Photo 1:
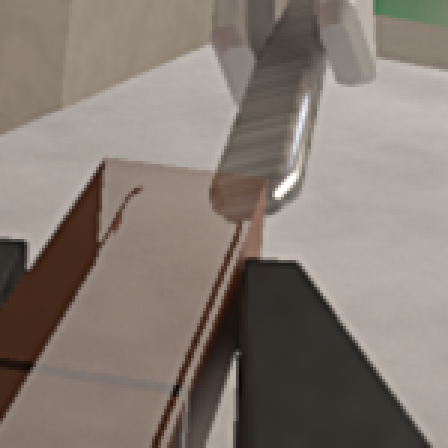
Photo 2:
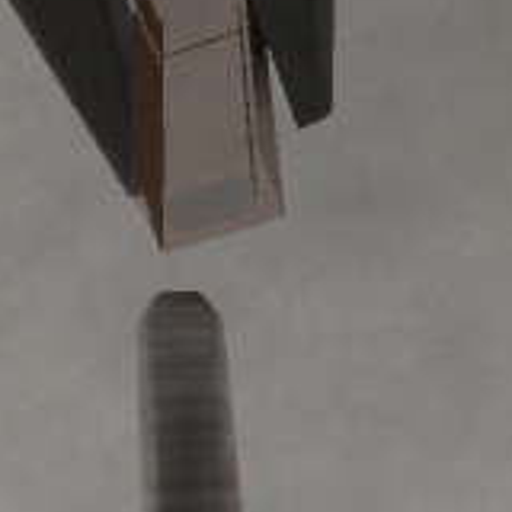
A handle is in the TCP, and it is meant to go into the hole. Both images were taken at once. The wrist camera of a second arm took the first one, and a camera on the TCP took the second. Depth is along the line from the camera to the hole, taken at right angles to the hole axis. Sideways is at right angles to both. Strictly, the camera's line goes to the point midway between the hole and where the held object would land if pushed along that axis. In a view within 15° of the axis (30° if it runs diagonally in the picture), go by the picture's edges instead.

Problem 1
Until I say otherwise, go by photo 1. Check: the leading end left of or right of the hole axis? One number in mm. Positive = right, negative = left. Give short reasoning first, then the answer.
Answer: Leading end at (250, 207), hole at (181, 219)
Gap along the axis ≈ 10.3 mm
Pushed straight in, it lands at (232, 253)
Its miss has a component of 60.8 px right
Scale that way ≈ 11.57 px/mm
Offset = 60.8 / 11.57 = 5.3 mm
So: 5.3

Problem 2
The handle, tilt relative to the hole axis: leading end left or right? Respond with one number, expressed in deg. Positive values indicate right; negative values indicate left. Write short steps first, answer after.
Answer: Leading end at (250, 207)
50 mm back along its center line: (294, 48)
If it were straight, that would be at (309, 54)
The difference has a component of 15.5 px left
At about 8.01 px/mm, that's 15.5 / 8.01 = 1.9 mm
Its back end leans asin(1.9 / 50) = 2° that way, so its leading end points right
So: 2

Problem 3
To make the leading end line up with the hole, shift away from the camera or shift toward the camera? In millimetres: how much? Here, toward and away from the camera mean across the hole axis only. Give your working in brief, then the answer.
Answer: Photo 1: leading end at (250, 207), hole at (181, 219)
Photo 2: leading end at (178, 299), hole at (209, 204)
Let g be the gap along the axis, d the offset away from photo 1's camera, and s the offset to the right in photo 1
s ≈ 5.3 mm
In photo 1 it looks 3.8 mm out along the axis: 0.41 g - 0.91 d + 0.04 s = 3.8
In photo 2 it looks 9.5 mm out along the axis: 0.64 g + 0.61 d + 0.46 s = 9.5
Solving: g = 10.3 mm, d = 0.7 mm
So: 0.7 mm toward

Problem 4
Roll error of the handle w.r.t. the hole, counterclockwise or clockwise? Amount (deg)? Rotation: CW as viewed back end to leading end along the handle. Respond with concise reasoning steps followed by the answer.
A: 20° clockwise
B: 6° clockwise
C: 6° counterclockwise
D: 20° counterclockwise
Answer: Across its leading end, its midline runs from (222, 214) to (278, 201)
Matched to the hole, that would run from (221, 204) to (279, 211)
So it's rolled about 20° clockwise
So: A

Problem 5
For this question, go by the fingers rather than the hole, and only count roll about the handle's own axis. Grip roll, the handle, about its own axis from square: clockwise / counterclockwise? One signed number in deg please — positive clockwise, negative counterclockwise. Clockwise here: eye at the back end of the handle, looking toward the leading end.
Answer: 0

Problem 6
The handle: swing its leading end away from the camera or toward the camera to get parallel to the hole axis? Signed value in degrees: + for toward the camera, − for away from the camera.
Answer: 0
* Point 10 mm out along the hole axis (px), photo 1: (201, 177)
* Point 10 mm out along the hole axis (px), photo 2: (212, 268)
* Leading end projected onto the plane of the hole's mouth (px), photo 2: (176, 233)

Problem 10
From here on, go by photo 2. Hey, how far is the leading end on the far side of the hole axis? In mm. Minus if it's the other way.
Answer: 3.8

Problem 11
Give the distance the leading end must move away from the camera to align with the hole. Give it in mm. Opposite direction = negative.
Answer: -3.8
